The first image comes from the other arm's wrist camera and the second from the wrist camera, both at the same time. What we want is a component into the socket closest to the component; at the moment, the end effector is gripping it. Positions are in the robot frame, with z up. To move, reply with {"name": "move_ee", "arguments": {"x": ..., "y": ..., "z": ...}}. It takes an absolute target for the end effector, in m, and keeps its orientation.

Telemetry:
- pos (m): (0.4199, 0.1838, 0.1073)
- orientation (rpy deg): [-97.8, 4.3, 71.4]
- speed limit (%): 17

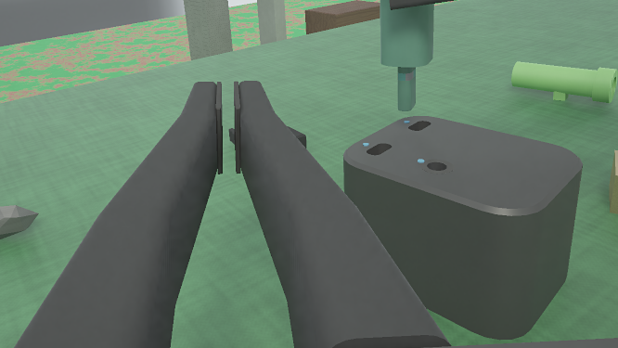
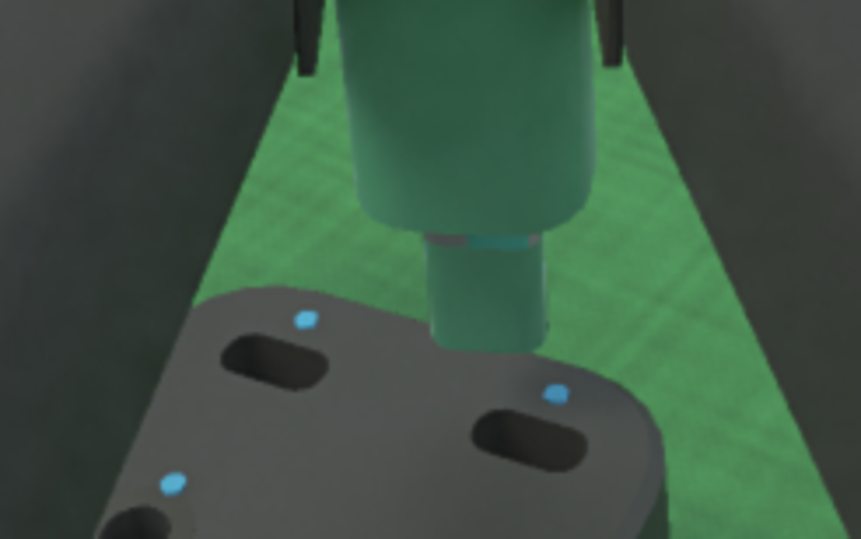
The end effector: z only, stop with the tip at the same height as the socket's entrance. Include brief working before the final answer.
Now at (0.4199, 0.1838, 0.1073)
Move by (0.0000, 0.0000, -0.0079)
x: 0.4199 + 0.0000 = 0.4199
y: 0.1838 + 0.0000 = 0.1838
z: 0.1073 - 0.0079 = 0.0994
=> {"name": "move_ee", "arguments": {"x": 0.4199, "y": 0.1838, "z": 0.0994}}
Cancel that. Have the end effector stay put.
{"name": "move_ee", "arguments": {"x": 0.4199, "y": 0.1838, "z": 0.1073}}
